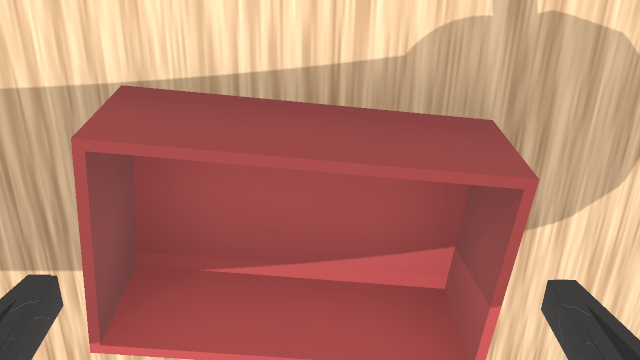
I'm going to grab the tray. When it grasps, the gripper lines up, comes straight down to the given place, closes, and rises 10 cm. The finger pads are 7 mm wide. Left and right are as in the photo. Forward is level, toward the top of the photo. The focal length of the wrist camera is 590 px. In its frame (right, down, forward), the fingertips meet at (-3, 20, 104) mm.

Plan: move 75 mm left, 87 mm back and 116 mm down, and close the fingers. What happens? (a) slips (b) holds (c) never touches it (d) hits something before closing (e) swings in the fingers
b

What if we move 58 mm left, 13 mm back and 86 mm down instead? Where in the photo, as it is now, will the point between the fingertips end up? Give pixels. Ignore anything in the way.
(124, 161)

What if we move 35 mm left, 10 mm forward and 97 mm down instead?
(197, 79)

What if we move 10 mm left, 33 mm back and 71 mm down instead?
(274, 238)

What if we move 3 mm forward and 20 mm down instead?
(305, 218)
